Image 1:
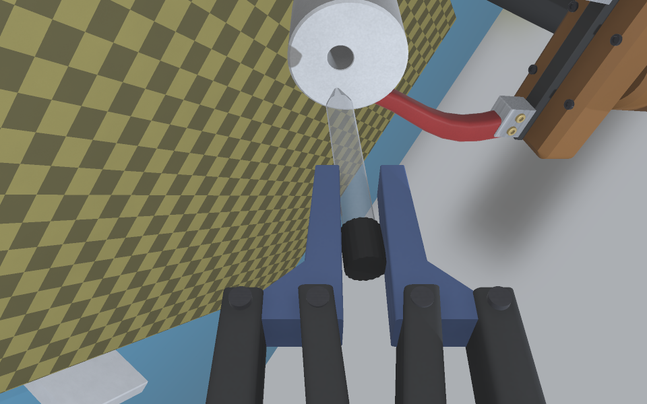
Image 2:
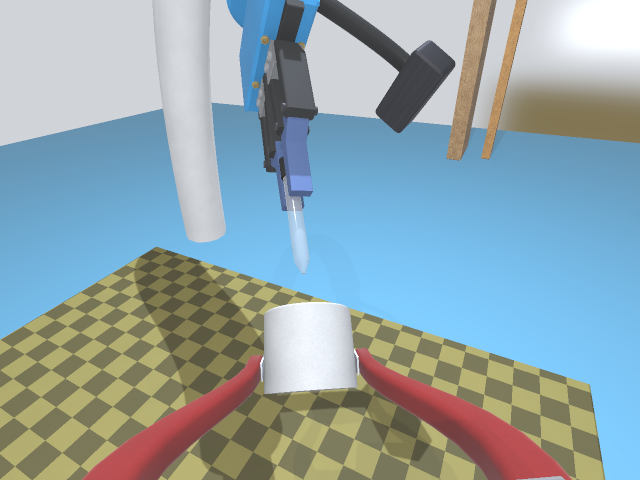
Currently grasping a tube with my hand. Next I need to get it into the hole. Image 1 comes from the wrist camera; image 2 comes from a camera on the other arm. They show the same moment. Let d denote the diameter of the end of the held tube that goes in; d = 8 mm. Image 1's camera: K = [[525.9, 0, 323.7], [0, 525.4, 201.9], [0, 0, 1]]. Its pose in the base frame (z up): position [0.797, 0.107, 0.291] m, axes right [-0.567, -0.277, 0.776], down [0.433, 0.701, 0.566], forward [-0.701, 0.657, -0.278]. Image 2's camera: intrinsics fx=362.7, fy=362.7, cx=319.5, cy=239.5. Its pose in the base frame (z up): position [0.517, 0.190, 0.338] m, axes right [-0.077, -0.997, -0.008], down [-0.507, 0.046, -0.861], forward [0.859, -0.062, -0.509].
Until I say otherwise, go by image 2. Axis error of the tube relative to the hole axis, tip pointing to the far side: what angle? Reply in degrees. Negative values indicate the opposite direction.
+6.7
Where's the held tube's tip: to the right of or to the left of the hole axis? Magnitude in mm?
1 mm left
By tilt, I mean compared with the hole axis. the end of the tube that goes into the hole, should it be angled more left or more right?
left
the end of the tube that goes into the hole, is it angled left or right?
right
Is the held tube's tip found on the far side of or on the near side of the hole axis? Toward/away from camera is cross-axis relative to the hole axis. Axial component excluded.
Far side
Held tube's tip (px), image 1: [336, 90]
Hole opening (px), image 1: [340, 58]
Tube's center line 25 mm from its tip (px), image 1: [346, 147]
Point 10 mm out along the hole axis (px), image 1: [341, 73]
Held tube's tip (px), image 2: [303, 273]
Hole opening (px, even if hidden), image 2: [306, 313]
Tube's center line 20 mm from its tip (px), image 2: [298, 236]
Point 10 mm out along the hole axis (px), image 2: [305, 292]
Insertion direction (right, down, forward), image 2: [0.07, 0.92, -0.39]
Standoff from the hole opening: 20 mm
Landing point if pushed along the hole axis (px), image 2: [305, 313]
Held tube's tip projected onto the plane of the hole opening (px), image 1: [335, 58]
